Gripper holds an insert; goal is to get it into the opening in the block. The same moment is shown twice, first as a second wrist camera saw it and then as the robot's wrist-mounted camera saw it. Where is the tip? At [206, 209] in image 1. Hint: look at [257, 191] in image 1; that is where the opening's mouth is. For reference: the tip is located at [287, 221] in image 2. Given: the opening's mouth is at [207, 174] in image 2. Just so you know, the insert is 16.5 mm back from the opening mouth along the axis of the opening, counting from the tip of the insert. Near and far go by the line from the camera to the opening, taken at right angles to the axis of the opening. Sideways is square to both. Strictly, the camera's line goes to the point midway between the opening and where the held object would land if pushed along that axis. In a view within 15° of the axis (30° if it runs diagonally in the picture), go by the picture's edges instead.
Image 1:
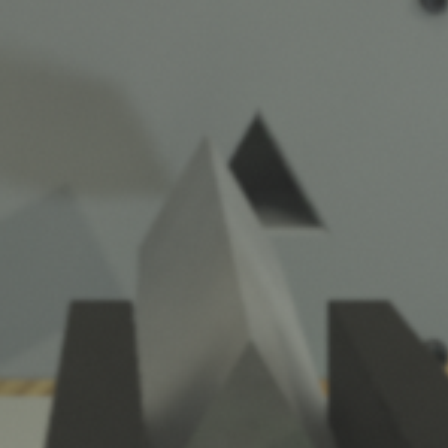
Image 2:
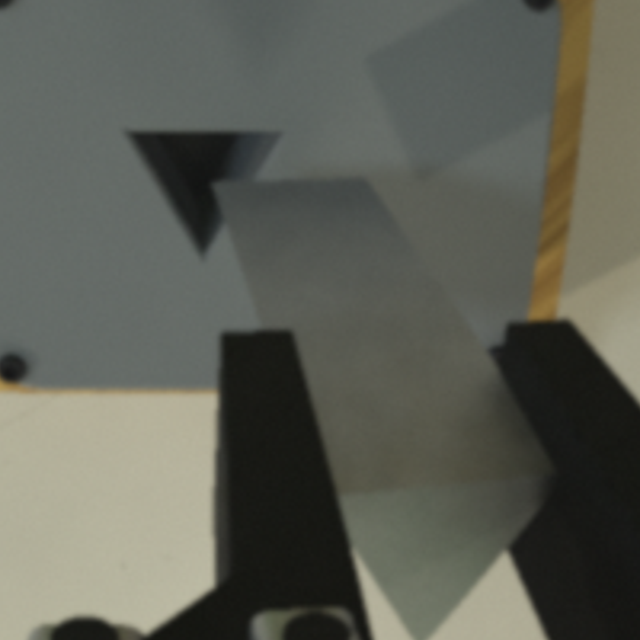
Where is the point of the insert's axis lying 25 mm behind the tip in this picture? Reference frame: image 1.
[215, 262]
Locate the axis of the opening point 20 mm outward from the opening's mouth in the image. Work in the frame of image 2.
[215, 220]
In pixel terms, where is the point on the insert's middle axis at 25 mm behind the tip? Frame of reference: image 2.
[319, 290]
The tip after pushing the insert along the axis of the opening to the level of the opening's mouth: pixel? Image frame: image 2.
[274, 184]
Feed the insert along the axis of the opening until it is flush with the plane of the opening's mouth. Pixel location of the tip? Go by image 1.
[197, 182]
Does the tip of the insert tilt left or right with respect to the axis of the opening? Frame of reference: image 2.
left
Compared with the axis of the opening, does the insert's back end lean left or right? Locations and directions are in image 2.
right
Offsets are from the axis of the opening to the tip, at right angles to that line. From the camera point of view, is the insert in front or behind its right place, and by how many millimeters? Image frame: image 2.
Behind, 4.9 mm
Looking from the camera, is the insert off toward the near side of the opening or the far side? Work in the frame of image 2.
Far side
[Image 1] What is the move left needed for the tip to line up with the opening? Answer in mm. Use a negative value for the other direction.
-10.0
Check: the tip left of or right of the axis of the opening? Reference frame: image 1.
left
